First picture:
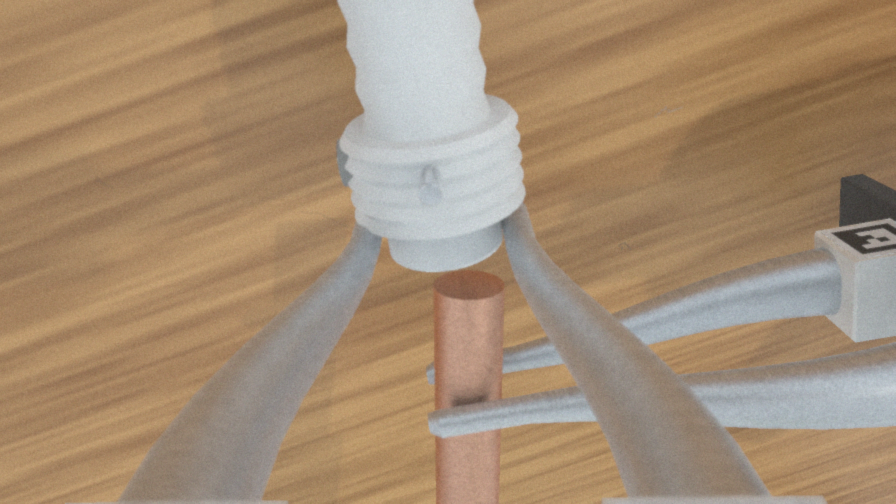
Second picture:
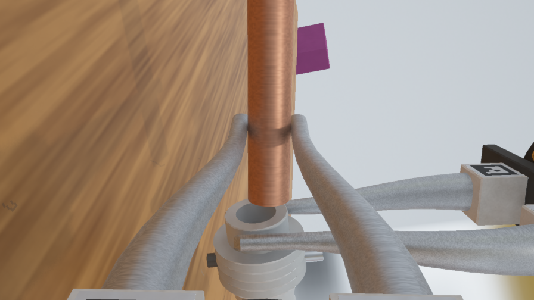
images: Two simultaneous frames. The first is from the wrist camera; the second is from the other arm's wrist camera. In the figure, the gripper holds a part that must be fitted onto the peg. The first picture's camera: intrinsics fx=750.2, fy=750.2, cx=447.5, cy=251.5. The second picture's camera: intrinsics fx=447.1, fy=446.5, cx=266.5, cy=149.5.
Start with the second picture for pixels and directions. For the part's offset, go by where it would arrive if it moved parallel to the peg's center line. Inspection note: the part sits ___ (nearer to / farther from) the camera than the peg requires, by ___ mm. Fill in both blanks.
Farther from, 3.9 mm
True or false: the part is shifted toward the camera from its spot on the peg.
False
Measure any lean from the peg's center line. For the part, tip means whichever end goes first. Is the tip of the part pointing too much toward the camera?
Yes
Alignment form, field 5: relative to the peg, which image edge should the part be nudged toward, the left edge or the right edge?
Right edge
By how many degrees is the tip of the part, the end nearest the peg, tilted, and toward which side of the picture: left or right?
6° to the left
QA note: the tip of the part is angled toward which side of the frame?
Left
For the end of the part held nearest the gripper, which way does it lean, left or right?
right
